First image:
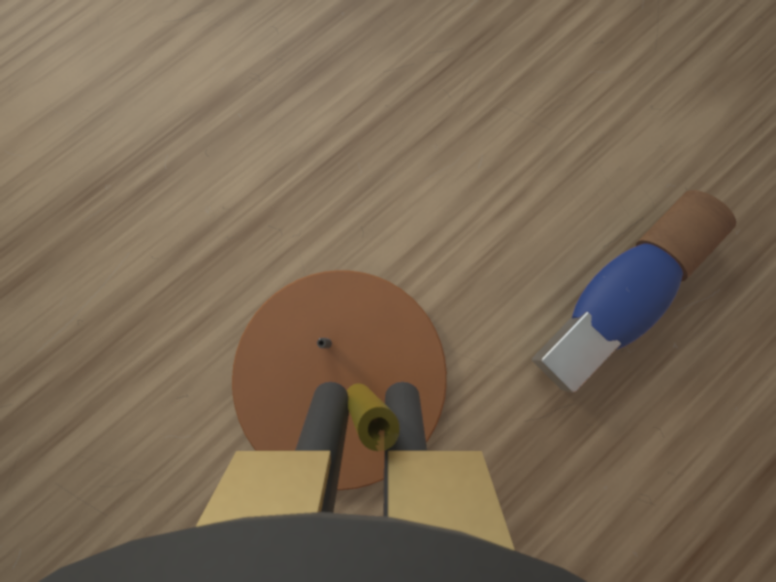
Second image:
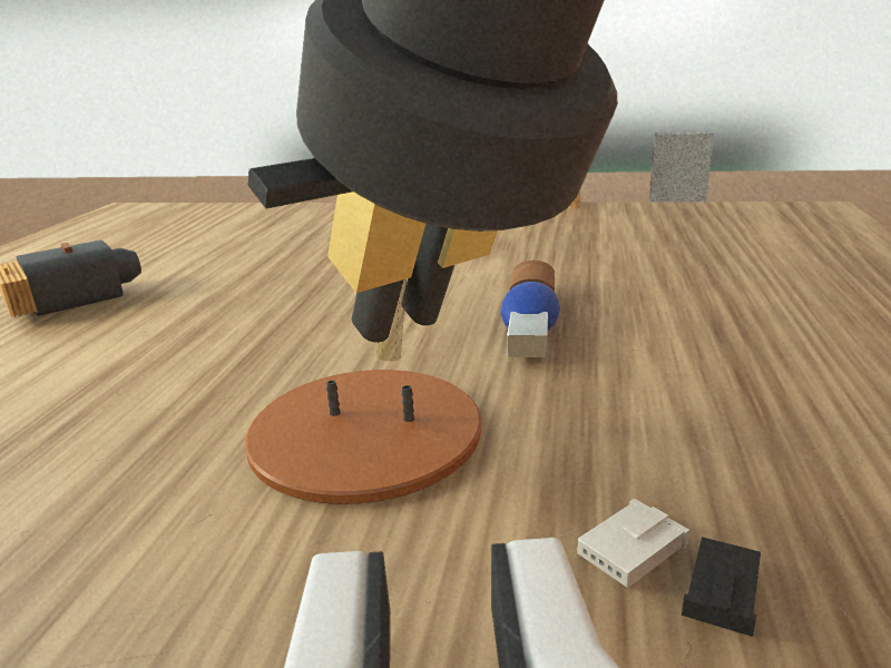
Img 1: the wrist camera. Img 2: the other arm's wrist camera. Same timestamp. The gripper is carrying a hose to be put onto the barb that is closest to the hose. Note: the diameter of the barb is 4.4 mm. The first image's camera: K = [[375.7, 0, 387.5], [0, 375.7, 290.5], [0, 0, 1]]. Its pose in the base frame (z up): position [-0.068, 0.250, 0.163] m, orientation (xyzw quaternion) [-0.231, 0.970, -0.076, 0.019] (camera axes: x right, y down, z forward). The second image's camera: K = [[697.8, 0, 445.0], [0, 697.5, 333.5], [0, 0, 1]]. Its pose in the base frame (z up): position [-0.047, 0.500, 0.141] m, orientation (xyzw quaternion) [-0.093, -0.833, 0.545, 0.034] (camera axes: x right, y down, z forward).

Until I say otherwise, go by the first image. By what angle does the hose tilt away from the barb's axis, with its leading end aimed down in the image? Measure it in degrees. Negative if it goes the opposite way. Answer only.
-1
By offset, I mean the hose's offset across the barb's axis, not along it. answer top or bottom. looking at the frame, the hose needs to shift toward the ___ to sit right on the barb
bottom
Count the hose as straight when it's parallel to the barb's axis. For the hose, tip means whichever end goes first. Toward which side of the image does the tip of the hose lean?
Left
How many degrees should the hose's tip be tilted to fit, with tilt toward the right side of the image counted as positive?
9°
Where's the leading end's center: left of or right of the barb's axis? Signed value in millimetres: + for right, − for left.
-3.8
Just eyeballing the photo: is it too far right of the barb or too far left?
It's too far left.
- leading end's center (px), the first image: (358, 396)
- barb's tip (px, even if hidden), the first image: (370, 406)
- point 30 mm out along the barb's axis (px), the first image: (366, 421)
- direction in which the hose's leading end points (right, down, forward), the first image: [-0.16, 0.14, 0.98]
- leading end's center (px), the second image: (388, 357)
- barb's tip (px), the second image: (406, 387)
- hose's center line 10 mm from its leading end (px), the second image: (390, 331)
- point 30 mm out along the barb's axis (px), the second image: (401, 312)
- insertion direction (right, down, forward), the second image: [0.05, 0.91, 0.40]
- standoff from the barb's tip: 12.0 mm
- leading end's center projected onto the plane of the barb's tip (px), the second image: (391, 386)
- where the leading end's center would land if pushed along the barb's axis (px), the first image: (360, 392)
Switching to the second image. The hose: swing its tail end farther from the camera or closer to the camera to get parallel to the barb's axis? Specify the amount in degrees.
5 degrees closer
